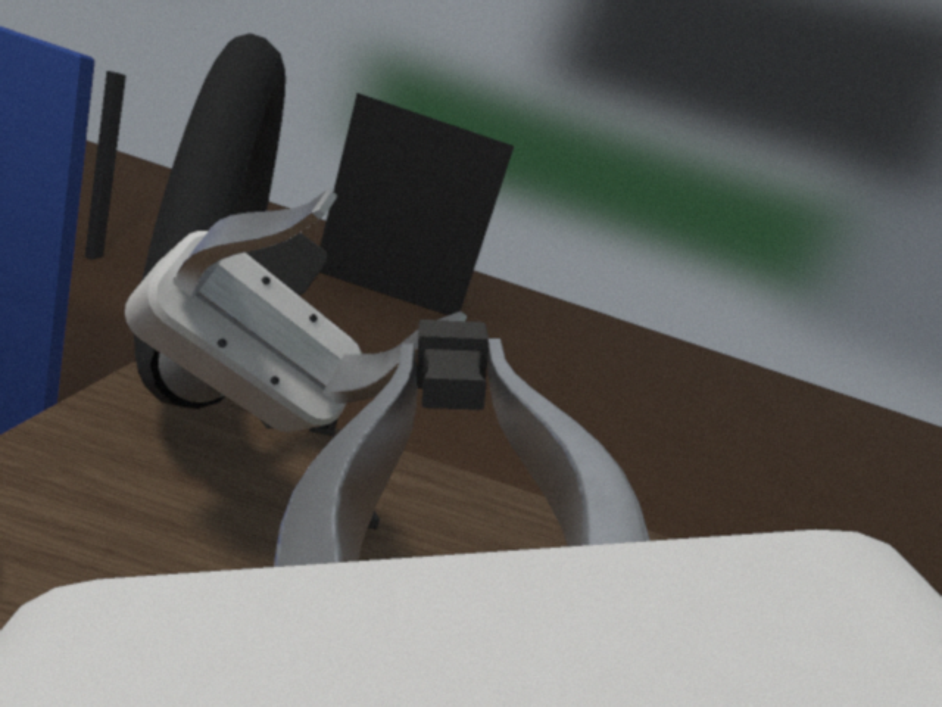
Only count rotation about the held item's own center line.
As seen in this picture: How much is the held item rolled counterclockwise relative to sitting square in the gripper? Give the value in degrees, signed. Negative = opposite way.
-6

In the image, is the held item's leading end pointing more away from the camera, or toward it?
away
